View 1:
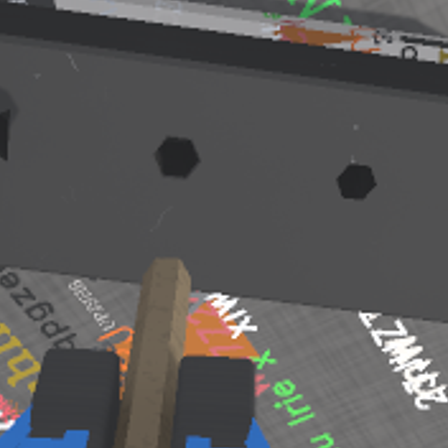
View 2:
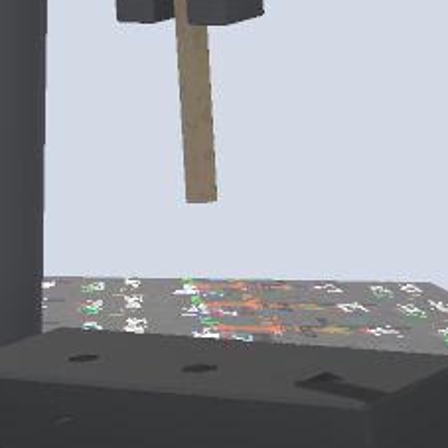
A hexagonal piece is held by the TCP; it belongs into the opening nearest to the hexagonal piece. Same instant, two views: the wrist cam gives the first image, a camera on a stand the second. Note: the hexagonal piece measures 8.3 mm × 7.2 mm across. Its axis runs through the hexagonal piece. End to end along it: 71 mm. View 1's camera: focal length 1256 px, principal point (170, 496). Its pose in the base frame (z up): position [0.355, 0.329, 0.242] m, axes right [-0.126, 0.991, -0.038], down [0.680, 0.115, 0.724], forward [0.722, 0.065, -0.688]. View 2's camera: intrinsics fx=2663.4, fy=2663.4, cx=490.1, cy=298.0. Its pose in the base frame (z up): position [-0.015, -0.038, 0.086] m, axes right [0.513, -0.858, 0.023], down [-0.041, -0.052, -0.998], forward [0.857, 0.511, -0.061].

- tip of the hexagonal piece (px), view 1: (167, 277)
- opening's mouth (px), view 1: (176, 158)
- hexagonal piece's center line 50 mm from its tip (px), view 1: (145, 438)
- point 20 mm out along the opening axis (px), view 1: (174, 200)
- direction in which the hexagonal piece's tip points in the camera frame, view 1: [0.06, -0.58, 0.81]
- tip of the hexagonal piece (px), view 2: (201, 200)
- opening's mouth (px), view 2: (200, 367)
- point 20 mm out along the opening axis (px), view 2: (192, 284)
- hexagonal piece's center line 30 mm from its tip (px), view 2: (194, 72)
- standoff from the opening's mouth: 38.9 mm
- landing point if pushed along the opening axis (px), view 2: (216, 362)
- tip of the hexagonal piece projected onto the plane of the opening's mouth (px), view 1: (170, 186)

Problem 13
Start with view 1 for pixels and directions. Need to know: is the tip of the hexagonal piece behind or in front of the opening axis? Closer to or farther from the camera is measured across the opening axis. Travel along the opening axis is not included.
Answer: behind

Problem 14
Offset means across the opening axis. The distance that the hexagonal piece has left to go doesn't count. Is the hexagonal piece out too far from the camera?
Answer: Yes

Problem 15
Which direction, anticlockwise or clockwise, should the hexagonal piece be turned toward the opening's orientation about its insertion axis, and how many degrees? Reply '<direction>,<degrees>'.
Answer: clockwise,6

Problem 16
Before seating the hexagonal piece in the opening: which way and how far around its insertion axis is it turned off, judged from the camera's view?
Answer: counterclockwise 6°

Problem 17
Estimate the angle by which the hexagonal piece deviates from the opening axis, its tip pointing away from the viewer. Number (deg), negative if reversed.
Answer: 1

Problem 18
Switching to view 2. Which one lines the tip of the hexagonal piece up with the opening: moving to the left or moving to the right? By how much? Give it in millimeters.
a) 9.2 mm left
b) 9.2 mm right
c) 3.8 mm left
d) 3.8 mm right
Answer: c

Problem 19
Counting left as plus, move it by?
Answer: 3.8 mm
